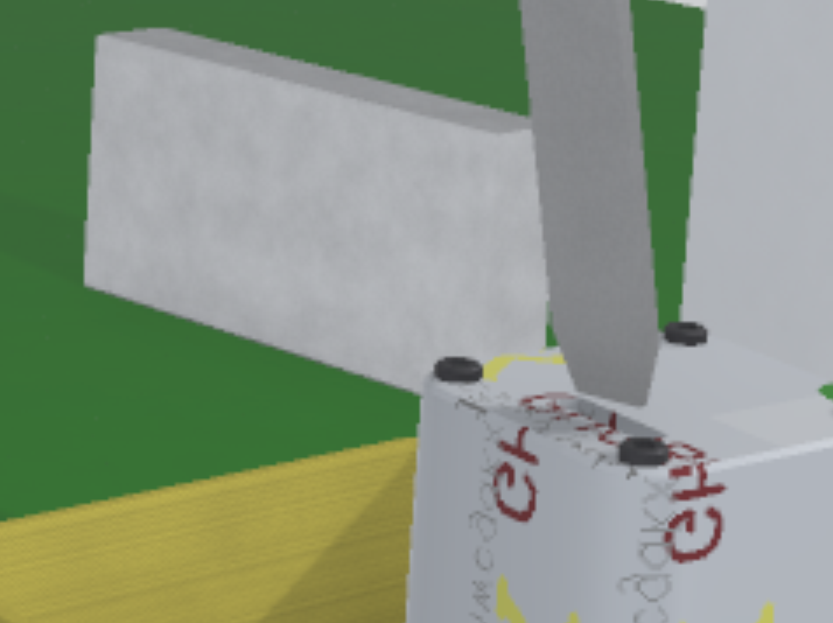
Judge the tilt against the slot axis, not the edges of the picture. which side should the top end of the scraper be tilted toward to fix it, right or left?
right
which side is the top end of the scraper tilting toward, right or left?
left
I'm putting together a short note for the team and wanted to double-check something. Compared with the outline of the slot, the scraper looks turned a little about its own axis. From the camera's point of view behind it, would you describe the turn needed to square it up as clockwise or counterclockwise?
Clockwise
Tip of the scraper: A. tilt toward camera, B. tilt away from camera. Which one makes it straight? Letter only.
A
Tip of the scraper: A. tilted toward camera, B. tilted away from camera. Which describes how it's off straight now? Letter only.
B
